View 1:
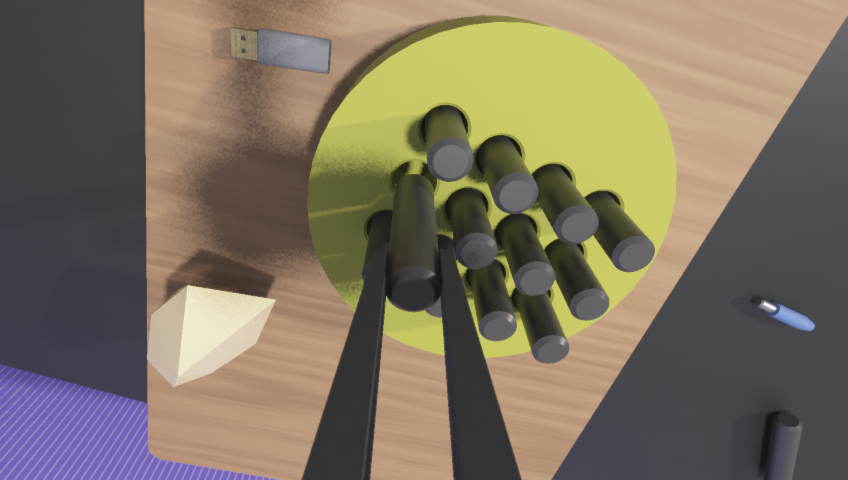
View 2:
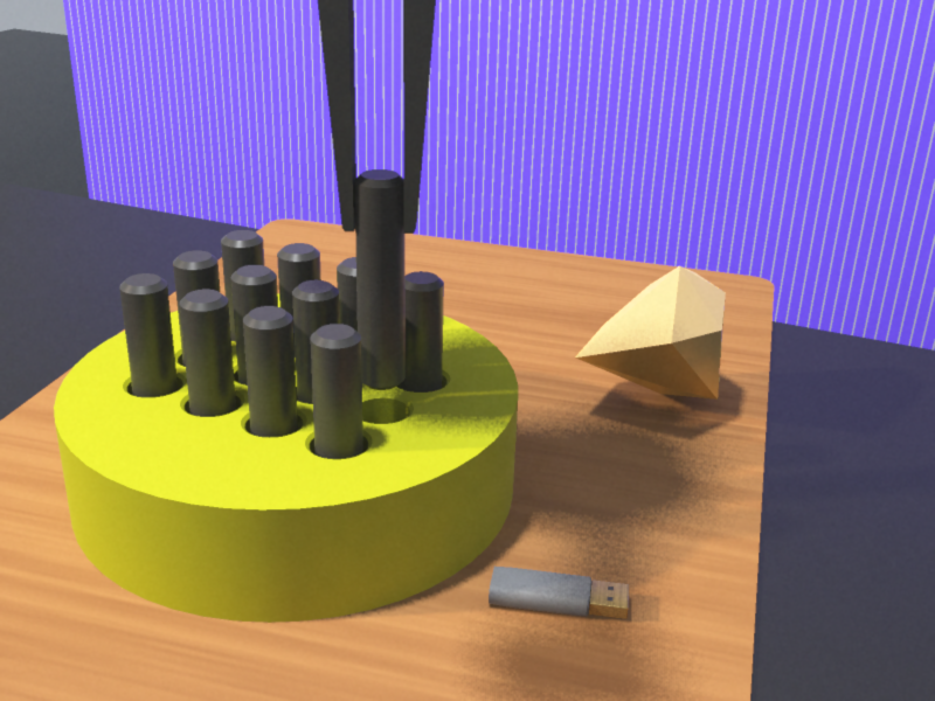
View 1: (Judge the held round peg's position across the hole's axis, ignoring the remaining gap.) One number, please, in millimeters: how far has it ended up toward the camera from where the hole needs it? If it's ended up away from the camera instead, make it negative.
+1 mm
